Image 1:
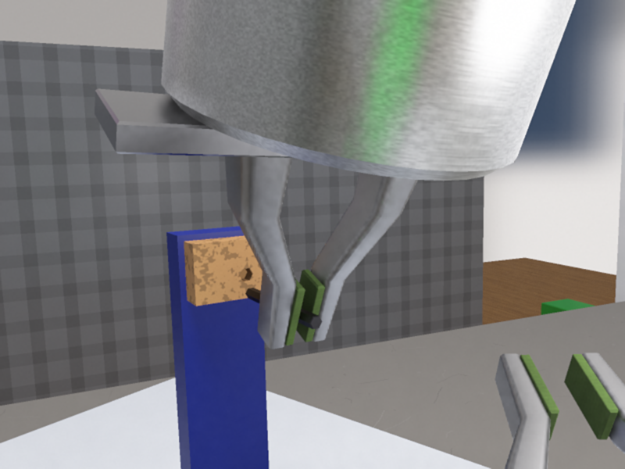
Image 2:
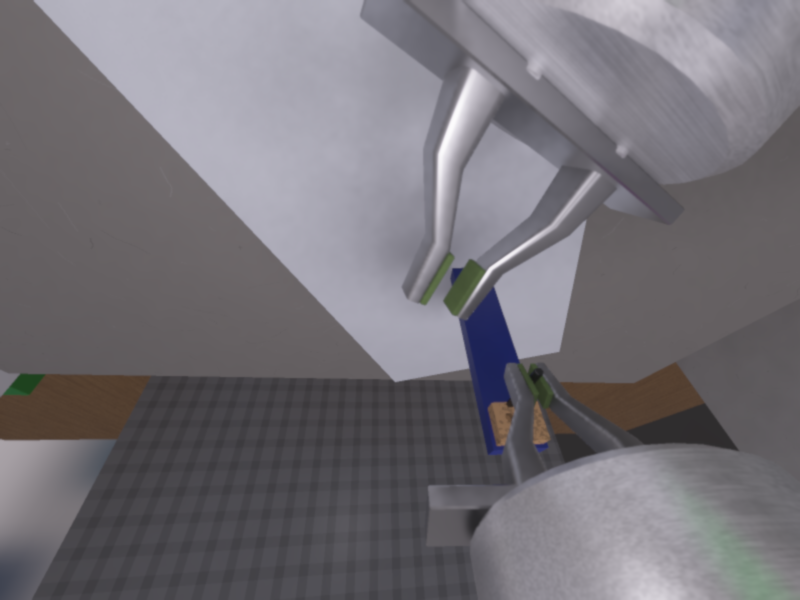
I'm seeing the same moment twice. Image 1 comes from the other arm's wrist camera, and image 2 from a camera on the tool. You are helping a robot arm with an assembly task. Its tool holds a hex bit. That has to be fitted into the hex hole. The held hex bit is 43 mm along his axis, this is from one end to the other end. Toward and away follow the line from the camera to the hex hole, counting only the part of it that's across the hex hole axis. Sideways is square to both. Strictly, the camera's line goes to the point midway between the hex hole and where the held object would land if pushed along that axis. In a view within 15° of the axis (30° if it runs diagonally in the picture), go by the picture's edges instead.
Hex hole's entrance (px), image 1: (246, 275)
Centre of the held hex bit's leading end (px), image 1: (250, 292)
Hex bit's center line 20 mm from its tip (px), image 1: (277, 305)
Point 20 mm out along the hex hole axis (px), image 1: (272, 285)
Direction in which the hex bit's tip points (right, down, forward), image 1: [-0.51, -0.09, 0.86]
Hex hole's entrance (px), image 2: (509, 416)
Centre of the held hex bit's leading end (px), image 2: (509, 404)
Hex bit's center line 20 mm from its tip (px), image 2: (521, 391)
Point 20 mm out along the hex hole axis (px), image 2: (522, 404)
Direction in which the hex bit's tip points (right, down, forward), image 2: [0.00, 0.63, 0.78]
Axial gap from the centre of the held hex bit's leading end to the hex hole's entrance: 3.5 mm
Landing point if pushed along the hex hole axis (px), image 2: (507, 406)
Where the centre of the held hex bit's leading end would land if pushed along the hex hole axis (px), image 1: (246, 290)

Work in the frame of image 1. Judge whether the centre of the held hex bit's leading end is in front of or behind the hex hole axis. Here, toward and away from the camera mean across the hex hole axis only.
Behind

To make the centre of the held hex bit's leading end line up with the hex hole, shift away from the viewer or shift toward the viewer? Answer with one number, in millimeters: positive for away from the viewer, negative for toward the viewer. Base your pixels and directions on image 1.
-2.4

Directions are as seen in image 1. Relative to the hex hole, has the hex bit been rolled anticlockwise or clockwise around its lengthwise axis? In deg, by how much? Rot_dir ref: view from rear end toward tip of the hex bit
2 degrees clockwise

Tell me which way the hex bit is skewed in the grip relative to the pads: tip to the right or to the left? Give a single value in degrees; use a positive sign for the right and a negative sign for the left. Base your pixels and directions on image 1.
0

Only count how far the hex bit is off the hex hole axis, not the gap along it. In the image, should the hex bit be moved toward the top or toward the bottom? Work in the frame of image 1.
Top

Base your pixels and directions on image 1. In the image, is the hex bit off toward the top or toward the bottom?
Bottom
